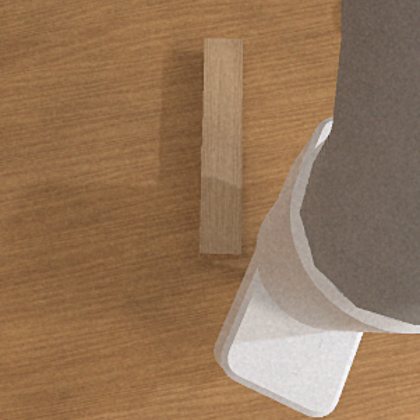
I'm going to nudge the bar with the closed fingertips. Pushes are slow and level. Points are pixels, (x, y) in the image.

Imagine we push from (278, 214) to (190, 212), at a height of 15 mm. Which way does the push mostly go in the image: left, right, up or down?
left

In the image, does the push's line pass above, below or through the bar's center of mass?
Below it

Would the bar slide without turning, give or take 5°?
No.
